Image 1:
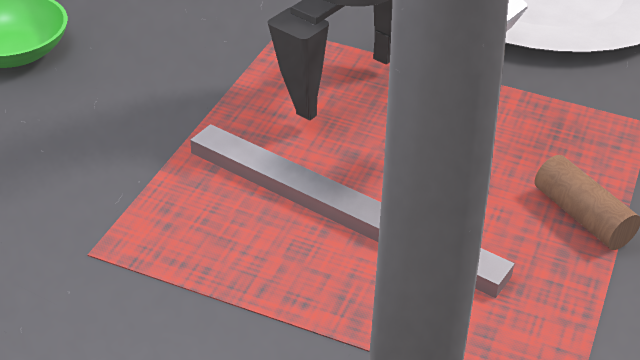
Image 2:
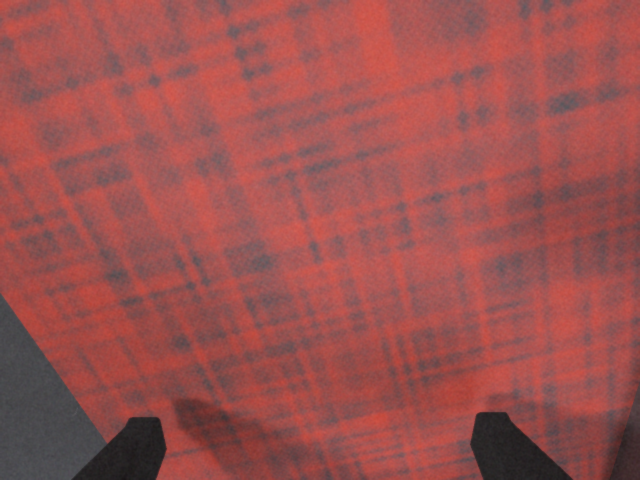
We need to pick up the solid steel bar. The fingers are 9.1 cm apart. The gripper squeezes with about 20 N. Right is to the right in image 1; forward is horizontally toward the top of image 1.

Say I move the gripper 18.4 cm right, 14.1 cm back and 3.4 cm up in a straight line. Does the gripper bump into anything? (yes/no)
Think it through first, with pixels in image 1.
Path of the gripper's tip: (345, 86) to (630, 174)
Height above the table: 1.2 cm to 4.6 cm
Nothing is in the way.
Answer: no
